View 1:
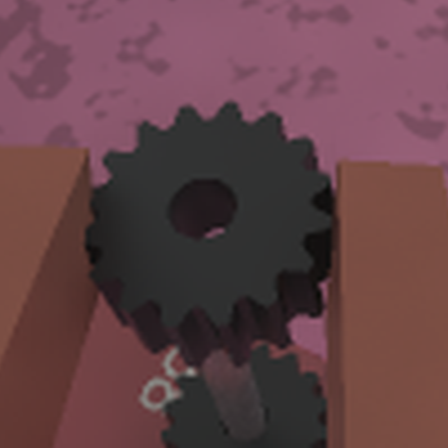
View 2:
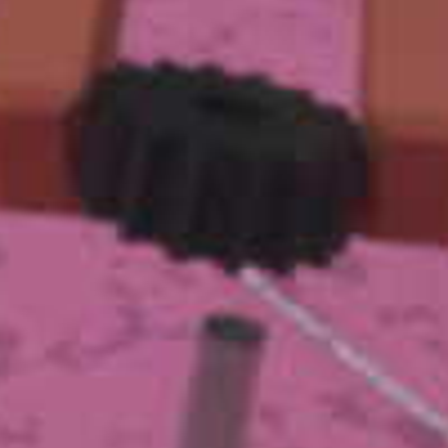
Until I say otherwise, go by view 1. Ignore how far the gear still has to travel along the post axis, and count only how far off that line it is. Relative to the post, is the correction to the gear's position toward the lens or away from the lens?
Away from the lens
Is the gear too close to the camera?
Yes.
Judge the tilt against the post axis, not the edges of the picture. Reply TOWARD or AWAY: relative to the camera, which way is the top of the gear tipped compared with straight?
TOWARD
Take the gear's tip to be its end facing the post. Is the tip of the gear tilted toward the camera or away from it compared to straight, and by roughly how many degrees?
Away from the camera, 2°
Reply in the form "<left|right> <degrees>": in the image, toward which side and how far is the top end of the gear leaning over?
left 3
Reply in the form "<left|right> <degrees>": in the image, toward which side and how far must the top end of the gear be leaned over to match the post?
right 3
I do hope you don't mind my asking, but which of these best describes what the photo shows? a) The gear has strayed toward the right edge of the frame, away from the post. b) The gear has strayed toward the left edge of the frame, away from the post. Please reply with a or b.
a
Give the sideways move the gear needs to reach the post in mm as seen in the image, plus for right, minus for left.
-4.2 mm
